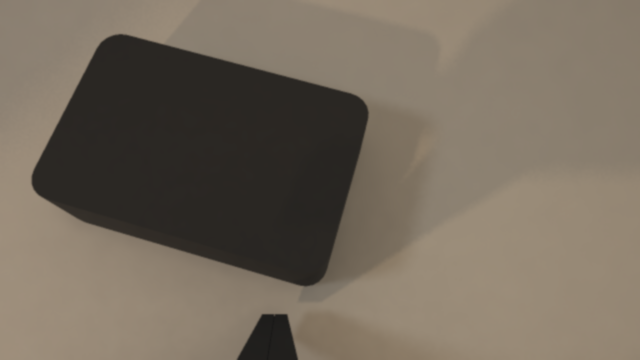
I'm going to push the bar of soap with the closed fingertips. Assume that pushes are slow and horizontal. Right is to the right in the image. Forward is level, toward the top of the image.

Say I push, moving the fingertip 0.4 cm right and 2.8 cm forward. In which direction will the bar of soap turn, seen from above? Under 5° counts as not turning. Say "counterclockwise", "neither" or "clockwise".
counterclockwise

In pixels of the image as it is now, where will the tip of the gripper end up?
(290, 230)

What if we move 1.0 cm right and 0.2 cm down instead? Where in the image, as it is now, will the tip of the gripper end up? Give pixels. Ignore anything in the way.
(309, 326)
